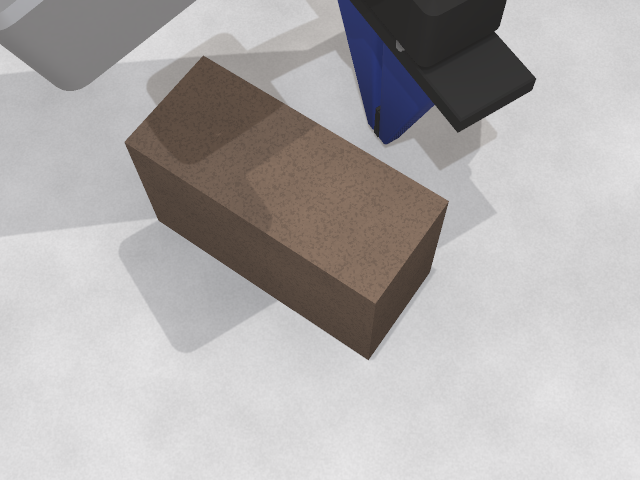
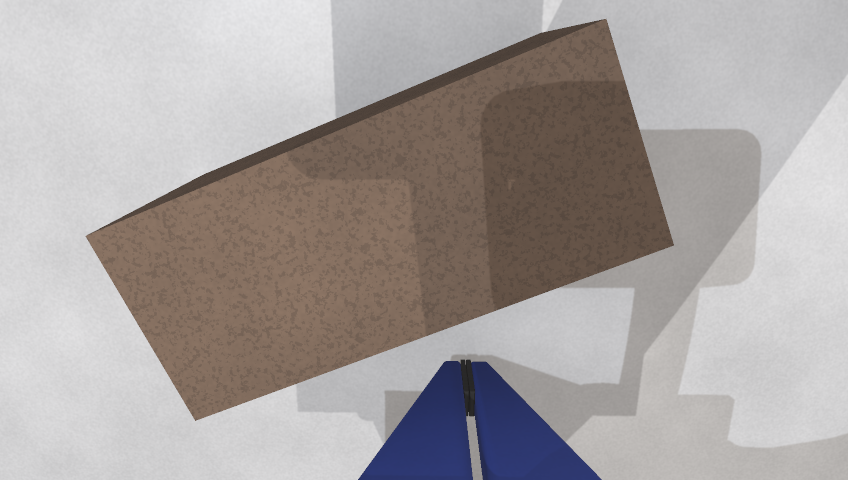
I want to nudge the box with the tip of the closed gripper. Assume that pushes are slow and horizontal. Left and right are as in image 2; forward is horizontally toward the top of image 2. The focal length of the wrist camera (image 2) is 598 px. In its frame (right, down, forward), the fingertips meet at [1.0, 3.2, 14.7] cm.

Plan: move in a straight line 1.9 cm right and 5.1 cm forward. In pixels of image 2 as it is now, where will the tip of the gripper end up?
[556, 165]

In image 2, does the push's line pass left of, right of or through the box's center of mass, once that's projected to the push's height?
Right of it

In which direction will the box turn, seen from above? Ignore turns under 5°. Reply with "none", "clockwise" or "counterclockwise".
counterclockwise

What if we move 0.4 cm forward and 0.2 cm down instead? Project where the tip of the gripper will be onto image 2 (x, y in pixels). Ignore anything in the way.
[464, 351]

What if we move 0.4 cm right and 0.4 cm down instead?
[480, 362]
